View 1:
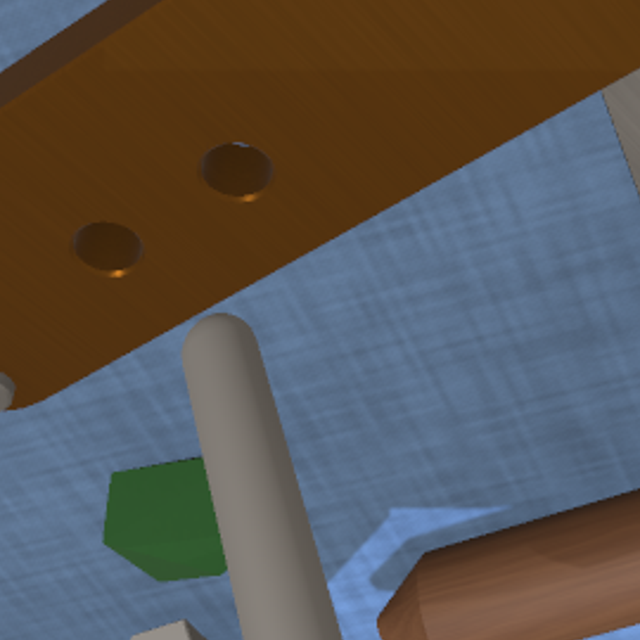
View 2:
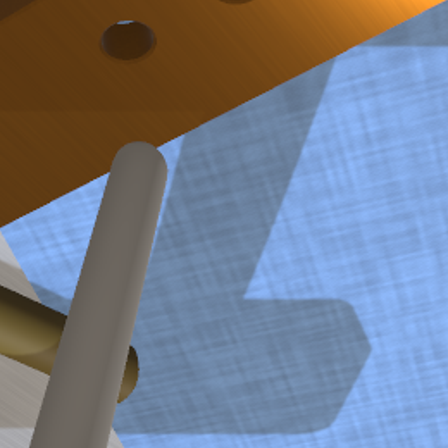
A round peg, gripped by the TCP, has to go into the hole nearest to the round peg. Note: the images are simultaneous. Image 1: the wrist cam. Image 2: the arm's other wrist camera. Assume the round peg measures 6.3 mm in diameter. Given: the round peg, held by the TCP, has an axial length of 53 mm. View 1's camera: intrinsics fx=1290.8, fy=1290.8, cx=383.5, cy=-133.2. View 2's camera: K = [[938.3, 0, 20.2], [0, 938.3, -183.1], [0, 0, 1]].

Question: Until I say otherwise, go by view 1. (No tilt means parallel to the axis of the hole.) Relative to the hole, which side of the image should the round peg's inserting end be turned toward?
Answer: Right
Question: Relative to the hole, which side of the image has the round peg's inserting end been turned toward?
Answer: Left
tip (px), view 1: (212, 324)
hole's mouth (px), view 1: (236, 173)
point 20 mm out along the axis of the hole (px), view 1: (212, 344)
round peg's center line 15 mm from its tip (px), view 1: (252, 480)
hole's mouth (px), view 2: (127, 42)
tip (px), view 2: (144, 150)
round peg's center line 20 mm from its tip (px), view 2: (105, 304)
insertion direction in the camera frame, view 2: [0.00, -0.48, 0.88]
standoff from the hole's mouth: 17.9 mm
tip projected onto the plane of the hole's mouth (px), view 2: (129, 42)
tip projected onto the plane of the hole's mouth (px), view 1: (234, 172)
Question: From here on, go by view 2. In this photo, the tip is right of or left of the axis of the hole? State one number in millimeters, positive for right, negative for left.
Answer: 0.2
